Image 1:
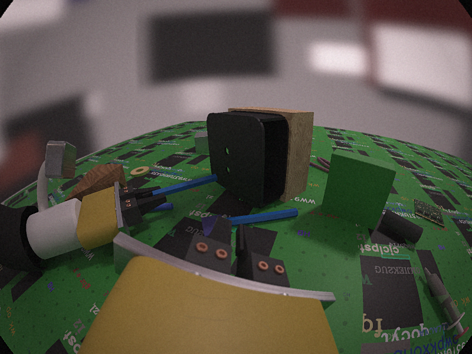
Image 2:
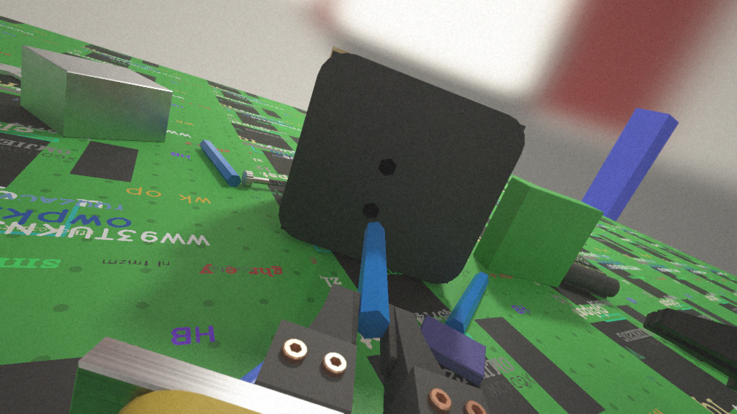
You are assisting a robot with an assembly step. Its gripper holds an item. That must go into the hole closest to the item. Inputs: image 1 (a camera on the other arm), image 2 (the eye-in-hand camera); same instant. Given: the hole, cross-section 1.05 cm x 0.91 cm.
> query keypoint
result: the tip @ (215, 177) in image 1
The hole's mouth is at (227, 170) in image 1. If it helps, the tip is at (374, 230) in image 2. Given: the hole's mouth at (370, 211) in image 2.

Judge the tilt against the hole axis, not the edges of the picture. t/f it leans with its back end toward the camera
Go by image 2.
true
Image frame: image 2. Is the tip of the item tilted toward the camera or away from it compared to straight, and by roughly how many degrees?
Away from the camera, 2.5°
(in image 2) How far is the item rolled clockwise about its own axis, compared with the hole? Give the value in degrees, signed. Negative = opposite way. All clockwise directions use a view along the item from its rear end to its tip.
2.8
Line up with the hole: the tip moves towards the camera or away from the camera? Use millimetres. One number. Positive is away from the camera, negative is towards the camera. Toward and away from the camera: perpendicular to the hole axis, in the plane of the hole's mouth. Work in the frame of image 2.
-3.3
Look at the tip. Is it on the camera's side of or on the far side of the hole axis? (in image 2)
Far side
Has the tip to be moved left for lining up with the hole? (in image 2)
Yes
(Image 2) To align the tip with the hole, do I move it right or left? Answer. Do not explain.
Left
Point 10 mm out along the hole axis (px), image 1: (221, 172)
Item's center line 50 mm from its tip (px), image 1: (177, 188)
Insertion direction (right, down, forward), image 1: [0.81, -0.28, 0.52]
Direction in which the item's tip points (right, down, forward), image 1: [0.82, -0.24, 0.52]
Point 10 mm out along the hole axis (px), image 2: (370, 217)
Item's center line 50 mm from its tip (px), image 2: (373, 275)
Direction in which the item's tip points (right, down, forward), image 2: [0.01, -0.28, 0.96]
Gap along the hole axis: 20.6 mm
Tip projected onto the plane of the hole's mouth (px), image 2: (374, 216)
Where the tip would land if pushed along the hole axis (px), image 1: (229, 172)
